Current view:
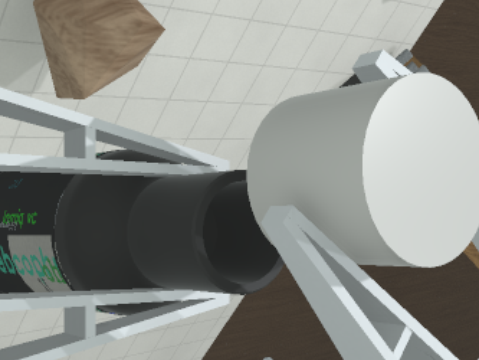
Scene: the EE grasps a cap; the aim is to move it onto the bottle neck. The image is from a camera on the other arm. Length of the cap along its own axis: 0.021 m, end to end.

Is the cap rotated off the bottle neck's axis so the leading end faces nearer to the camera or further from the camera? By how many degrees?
0°

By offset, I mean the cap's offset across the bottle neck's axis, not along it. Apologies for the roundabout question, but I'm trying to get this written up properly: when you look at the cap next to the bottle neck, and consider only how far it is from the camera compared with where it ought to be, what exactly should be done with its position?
Move it closer to the camera

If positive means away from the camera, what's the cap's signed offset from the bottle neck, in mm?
+7.0 mm
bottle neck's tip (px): [245, 232]
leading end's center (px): [311, 179]
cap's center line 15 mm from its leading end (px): [392, 173]
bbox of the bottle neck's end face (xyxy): [193, 169, 291, 294]
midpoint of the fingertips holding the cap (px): [324, 132]
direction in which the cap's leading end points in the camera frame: [-0.64, 0.00, 0.77]
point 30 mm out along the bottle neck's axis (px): [409, 232]
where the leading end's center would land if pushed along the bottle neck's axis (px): [281, 181]
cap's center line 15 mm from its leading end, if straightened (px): [392, 173]
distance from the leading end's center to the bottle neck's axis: 9.9 mm
